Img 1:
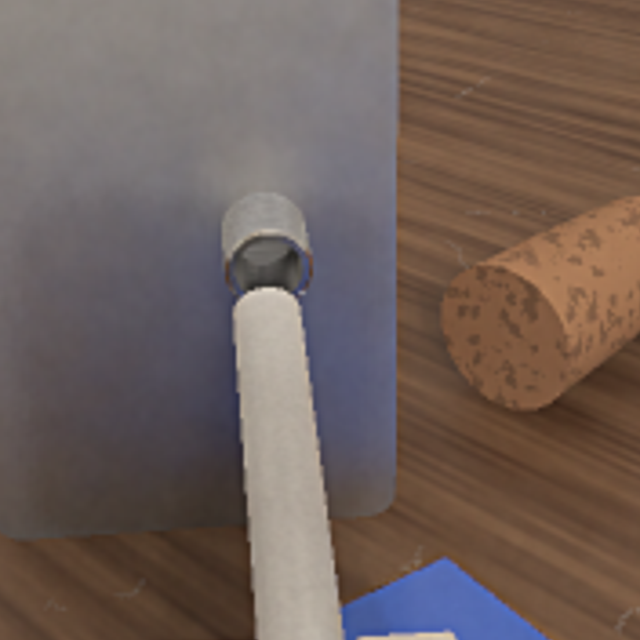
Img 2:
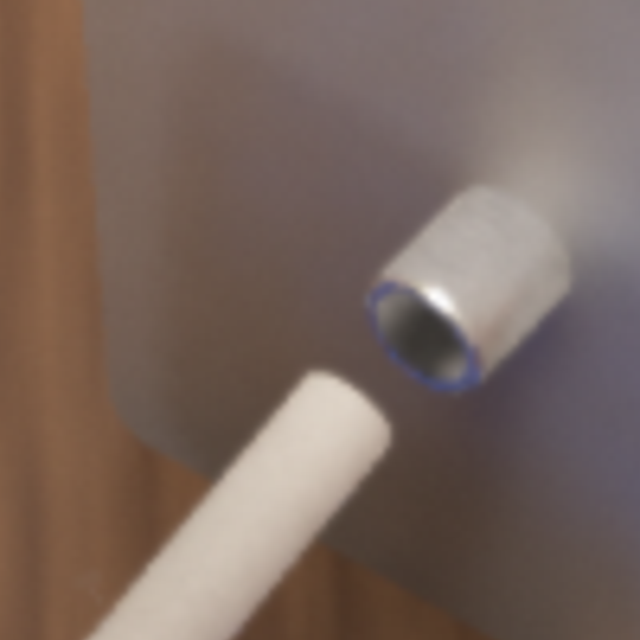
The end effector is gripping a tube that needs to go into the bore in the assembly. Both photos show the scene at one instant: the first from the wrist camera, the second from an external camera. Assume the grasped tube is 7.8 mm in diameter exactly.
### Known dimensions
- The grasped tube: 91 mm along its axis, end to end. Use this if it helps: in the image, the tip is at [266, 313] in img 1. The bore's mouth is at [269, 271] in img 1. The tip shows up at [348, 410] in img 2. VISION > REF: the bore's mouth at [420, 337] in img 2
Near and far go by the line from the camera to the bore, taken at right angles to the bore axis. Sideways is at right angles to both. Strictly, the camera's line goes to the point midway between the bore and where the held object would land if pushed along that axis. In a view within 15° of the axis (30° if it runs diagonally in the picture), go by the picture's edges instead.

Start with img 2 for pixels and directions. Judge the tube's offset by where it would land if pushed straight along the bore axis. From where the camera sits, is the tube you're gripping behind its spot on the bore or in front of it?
Behind

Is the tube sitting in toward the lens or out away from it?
out
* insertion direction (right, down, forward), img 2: [0.61, -0.59, 0.52]
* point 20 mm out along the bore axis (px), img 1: [281, 354]

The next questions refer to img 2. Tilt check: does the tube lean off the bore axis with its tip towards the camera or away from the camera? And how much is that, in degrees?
9.9° towards

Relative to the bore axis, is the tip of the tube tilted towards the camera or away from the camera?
towards
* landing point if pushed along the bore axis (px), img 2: [412, 346]

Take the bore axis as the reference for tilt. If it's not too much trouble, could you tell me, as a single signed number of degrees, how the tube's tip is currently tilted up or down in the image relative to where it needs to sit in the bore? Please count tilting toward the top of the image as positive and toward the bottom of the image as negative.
+5.1°

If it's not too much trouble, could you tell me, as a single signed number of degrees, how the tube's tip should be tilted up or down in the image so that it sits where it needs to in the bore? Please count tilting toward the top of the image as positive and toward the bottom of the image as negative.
-5.1°
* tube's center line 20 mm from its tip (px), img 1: [279, 435]
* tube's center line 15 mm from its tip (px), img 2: [225, 559]
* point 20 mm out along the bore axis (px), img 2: [254, 503]
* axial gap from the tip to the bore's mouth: 7.7 mm
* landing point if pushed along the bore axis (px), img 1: [262, 283]
